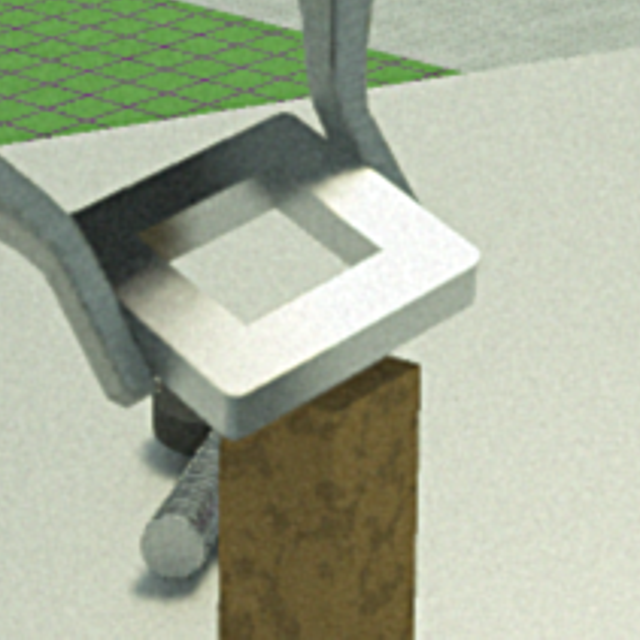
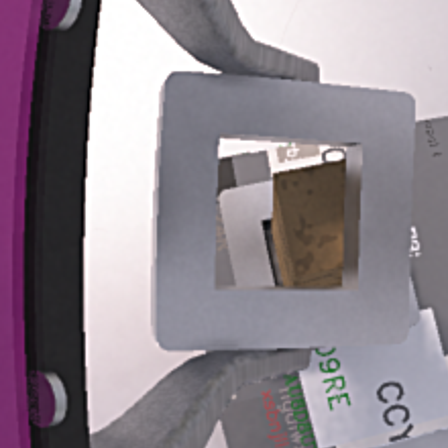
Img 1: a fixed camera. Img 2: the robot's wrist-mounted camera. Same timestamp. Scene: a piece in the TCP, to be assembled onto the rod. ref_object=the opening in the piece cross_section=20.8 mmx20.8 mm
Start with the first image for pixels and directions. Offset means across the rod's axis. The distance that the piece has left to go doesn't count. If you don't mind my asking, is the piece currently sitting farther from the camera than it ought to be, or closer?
farther

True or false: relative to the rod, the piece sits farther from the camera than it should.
True

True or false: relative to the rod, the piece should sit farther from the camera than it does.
False

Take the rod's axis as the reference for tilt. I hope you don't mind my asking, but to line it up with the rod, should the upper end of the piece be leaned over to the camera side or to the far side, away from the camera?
Far side

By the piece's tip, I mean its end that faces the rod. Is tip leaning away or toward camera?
away

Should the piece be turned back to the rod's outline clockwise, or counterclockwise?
counterclockwise

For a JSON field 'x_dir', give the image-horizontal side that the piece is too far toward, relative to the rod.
left

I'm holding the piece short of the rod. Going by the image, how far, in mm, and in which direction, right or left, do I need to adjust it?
7.2 mm, right
